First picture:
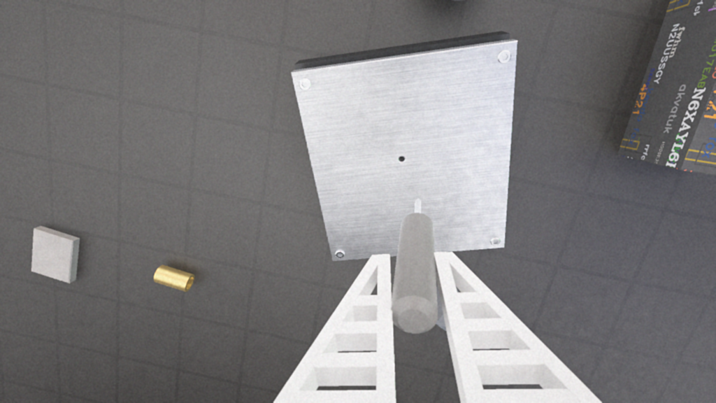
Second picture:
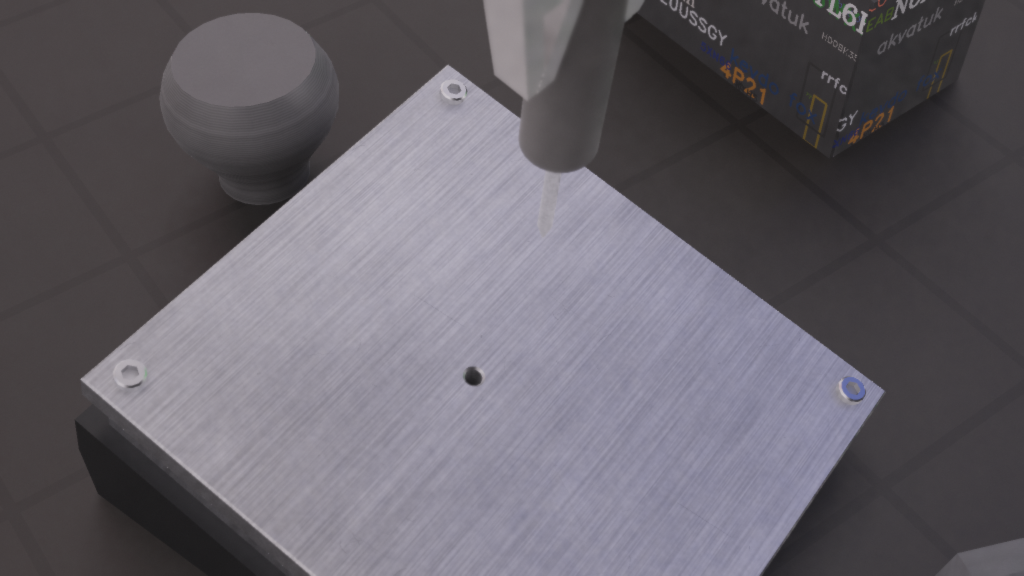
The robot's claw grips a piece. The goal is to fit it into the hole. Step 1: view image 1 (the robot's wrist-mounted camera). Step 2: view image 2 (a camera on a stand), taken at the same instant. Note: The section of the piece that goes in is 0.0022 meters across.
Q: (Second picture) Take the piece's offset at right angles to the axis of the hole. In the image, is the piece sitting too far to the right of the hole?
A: Yes
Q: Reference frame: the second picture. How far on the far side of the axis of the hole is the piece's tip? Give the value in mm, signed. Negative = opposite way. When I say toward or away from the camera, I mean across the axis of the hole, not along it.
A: +4.1
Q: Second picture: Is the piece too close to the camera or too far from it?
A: Too far
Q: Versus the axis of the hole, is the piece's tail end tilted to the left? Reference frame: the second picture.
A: yes
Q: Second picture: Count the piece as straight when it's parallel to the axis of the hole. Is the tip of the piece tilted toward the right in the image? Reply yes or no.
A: yes
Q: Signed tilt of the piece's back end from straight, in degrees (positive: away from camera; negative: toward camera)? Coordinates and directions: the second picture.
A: -4°
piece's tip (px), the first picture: (418, 198)
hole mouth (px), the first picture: (401, 159)
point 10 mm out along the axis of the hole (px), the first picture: (402, 168)
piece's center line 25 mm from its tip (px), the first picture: (417, 228)
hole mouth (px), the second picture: (474, 376)
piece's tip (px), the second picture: (542, 236)
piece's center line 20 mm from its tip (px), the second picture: (555, 158)
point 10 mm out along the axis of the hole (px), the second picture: (485, 349)
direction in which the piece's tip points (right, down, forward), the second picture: [-0.07, 0.51, 0.86]
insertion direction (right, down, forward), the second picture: [-0.21, 0.51, 0.83]
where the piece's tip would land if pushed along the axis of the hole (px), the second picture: (489, 360)
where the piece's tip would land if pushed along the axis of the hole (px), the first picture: (410, 158)
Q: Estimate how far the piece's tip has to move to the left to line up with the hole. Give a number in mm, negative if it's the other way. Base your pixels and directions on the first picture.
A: +4.4
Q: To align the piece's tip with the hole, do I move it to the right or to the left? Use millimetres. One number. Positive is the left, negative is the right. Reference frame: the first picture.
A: +4.4
